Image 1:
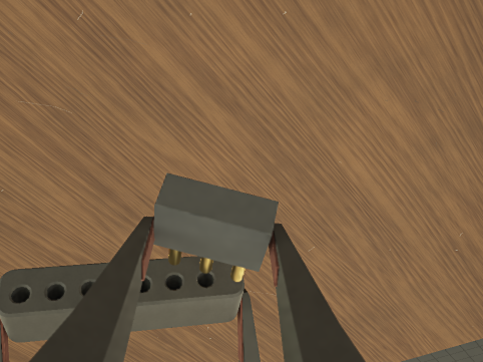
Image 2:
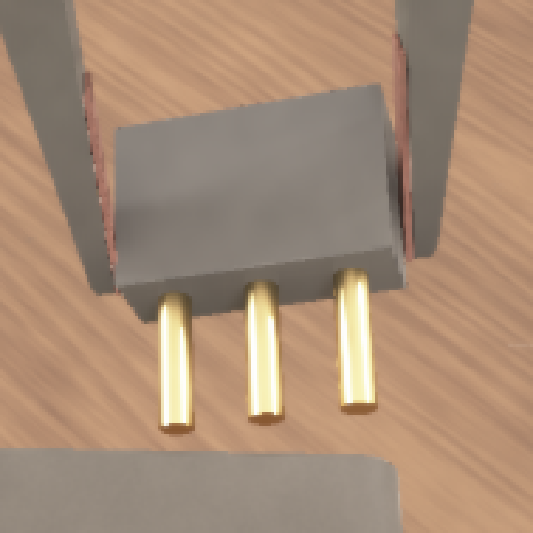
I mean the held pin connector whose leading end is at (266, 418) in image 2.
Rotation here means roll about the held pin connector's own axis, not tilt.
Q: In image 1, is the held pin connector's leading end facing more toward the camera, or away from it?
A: away
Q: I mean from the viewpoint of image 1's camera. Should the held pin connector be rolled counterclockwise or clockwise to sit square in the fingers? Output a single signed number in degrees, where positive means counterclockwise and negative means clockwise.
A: 11
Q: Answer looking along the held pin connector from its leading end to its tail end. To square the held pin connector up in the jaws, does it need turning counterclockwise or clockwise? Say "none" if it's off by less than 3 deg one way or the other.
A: clockwise
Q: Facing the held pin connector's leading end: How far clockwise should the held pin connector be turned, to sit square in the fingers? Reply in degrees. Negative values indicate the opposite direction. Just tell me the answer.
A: 11
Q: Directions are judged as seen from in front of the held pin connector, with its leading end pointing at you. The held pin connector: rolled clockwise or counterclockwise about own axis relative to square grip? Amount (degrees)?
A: counterclockwise, 11 deg
